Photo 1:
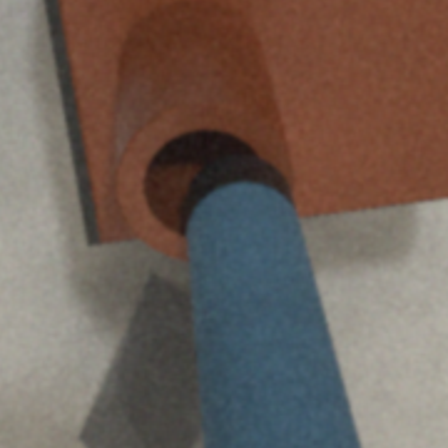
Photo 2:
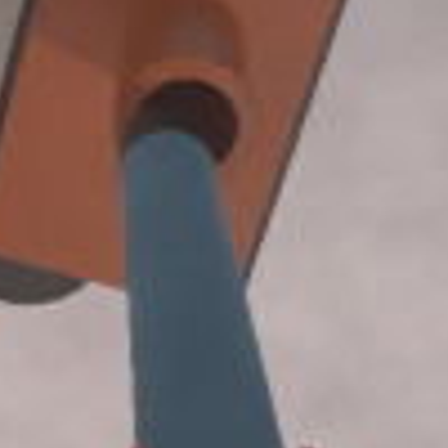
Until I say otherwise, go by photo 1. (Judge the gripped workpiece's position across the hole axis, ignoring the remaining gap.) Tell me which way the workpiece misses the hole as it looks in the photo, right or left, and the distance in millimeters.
Right, 5 millimeters
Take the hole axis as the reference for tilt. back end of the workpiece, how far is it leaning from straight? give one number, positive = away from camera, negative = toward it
-4°
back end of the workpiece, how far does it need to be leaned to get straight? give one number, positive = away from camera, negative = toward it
+4°
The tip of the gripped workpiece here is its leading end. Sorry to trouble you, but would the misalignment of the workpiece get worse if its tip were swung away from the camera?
Yes
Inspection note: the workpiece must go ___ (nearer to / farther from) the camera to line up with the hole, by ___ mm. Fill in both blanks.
Nearer to, 3 mm
